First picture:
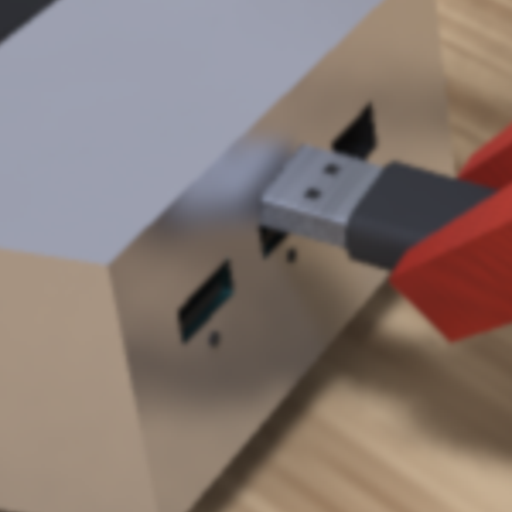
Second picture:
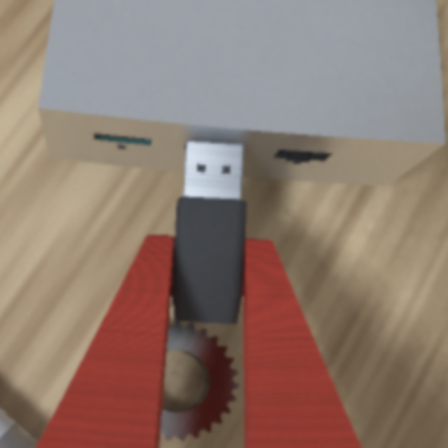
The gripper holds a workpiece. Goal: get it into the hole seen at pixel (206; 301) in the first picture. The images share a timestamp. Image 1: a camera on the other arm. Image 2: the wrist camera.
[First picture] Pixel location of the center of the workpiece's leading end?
x=281, y=183
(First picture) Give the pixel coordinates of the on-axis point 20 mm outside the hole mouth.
x=357, y=325
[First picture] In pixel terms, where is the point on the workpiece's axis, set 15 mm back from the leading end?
x=391, y=215
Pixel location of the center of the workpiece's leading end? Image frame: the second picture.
x=215, y=143
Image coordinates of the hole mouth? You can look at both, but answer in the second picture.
x=122, y=139
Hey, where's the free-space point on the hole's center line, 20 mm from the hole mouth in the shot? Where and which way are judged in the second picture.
x=114, y=228
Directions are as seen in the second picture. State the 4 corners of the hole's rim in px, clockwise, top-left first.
x=93, y=132, x=152, y=139, x=150, y=145, x=93, y=139
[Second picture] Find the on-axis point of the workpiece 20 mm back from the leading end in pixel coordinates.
x=209, y=236
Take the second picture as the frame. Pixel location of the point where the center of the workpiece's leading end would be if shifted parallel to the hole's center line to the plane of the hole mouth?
x=215, y=141
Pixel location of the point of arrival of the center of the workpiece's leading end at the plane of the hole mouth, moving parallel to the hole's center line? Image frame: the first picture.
x=277, y=182
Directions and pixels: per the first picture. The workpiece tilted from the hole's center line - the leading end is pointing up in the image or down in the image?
Up
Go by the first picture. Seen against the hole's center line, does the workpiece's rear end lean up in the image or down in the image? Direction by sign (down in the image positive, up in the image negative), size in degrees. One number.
7.3
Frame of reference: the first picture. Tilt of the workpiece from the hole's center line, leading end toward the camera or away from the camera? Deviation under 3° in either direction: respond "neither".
Toward
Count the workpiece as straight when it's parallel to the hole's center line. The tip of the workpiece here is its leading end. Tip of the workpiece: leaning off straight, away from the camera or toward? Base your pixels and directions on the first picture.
Toward
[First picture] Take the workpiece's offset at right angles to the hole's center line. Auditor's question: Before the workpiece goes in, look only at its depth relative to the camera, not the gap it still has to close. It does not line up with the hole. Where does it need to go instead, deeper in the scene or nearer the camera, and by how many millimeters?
Nearer the camera, 13.2 mm
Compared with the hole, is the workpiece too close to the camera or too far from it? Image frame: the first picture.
Too far
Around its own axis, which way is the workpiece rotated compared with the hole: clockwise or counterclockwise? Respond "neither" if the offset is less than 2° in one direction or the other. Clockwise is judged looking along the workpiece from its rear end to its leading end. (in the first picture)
Counterclockwise
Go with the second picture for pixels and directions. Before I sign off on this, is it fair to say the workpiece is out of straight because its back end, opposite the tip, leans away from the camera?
Yes
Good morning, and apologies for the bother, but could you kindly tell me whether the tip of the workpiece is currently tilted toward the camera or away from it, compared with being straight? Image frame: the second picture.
Toward
